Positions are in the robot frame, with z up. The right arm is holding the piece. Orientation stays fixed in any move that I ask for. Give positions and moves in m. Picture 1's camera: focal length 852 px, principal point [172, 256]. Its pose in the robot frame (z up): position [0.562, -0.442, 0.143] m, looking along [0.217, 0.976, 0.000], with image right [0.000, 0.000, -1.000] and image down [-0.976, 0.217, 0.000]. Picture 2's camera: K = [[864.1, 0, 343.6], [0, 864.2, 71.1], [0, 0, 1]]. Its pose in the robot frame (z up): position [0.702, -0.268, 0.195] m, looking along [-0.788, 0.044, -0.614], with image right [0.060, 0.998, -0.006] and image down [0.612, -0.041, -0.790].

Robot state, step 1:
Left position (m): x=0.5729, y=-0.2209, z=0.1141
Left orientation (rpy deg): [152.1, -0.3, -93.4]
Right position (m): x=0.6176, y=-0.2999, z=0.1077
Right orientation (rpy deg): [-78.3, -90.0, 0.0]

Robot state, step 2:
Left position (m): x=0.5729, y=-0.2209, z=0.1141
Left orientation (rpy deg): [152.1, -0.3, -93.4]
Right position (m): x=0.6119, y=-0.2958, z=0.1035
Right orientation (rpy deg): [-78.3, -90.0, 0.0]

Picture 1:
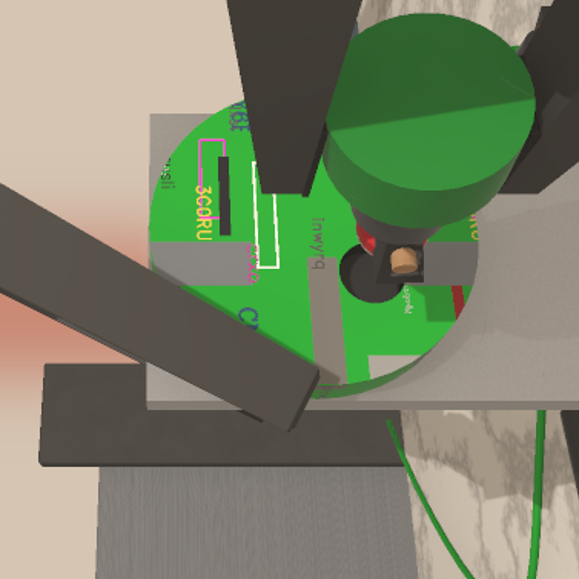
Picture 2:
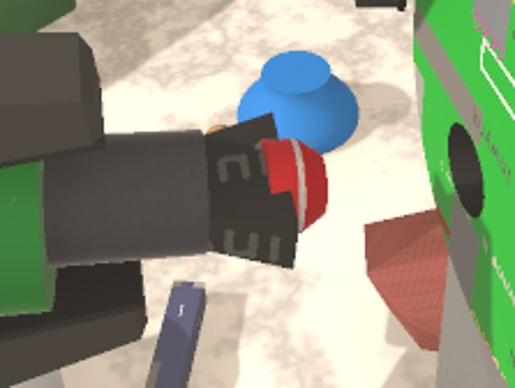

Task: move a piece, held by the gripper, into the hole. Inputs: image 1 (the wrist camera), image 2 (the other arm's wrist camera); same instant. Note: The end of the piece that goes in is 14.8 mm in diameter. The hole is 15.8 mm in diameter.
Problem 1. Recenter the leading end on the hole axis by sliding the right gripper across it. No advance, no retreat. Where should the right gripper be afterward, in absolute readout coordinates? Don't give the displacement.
x=0.6137, y=-0.2954, z=0.1020
